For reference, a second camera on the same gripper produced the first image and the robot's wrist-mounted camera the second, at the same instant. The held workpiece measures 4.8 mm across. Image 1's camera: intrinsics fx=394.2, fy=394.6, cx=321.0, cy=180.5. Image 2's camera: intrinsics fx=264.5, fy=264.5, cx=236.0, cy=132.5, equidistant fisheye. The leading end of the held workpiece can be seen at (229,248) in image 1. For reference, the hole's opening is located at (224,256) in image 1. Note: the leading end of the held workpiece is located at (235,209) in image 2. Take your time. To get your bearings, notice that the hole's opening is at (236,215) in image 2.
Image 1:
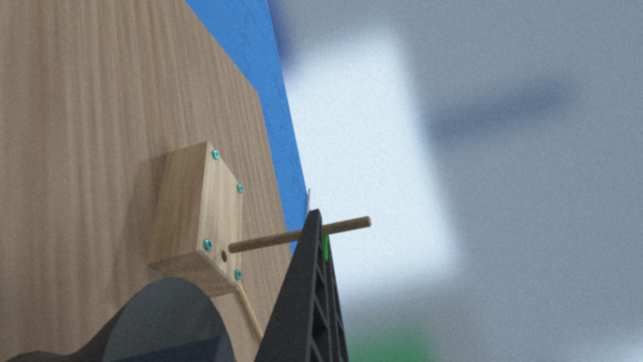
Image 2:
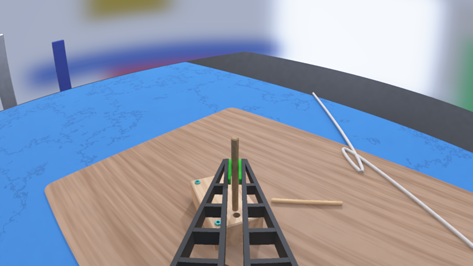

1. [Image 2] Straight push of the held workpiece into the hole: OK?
Not yet. Swing the held workpiece's back end 6 degrees away from the camera, pivoting on its leading end. Move the held workpiece 1.0 mm right and 3.3 mm toward the camera. Then push it straight in.
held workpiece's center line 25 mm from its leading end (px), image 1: (280,238)
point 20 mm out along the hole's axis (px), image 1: (265,245)
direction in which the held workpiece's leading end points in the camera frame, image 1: [-0.95, 0.22, 0.23]
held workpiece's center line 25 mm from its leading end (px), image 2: (235,186)
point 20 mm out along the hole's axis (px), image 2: (236,194)
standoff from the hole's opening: 2.5 mm
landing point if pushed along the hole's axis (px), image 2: (235,212)
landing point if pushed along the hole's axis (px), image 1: (224,250)
